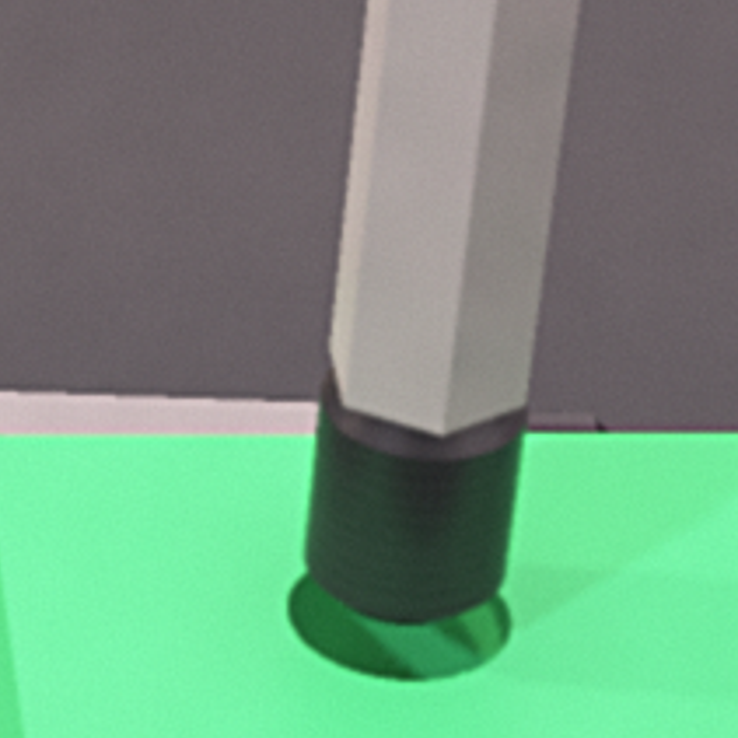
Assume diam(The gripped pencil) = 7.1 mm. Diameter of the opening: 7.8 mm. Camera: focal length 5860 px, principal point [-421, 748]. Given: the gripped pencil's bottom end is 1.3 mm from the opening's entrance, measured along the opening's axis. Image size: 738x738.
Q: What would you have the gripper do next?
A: It's lined up and straight, so slide it straight in.
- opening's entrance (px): [399, 614]
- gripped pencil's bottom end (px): [401, 583]
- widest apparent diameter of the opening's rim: 226 px
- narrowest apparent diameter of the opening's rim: 130 px
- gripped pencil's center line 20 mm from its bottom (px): [462, 85]
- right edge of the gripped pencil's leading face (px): [474, 591]
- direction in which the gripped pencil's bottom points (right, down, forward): [-0.01, 0.79, 0.61]
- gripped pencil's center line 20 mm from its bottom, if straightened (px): [463, 85]
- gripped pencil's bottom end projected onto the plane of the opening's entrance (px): [398, 612]
